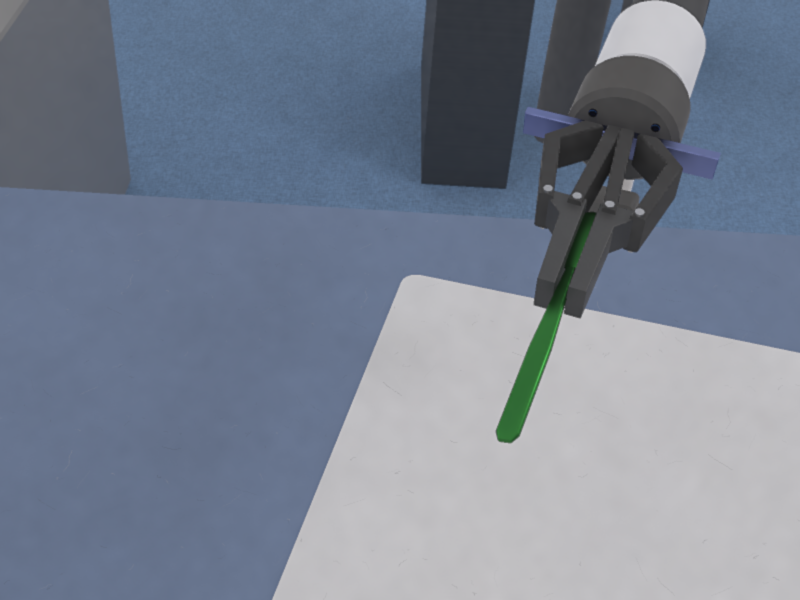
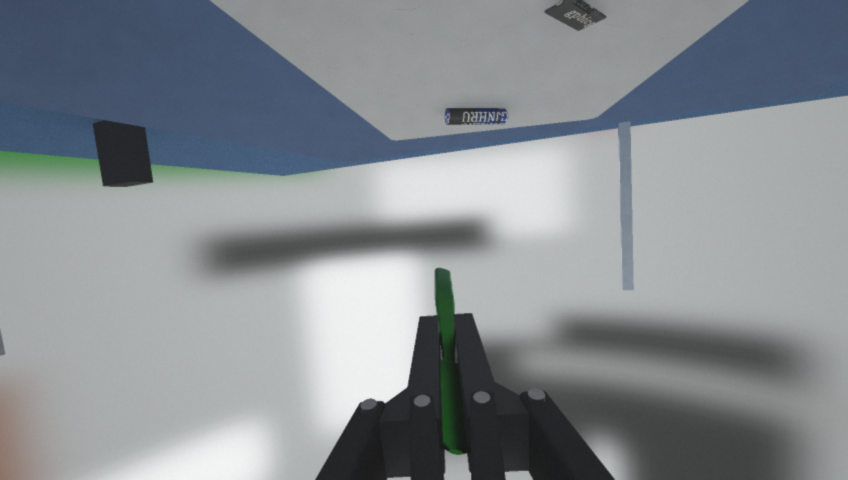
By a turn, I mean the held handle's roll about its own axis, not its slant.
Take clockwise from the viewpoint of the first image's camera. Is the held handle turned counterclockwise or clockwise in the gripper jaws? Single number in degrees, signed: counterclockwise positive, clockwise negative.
19
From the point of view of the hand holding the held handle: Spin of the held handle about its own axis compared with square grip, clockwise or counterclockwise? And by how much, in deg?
clockwise, 19 degrees
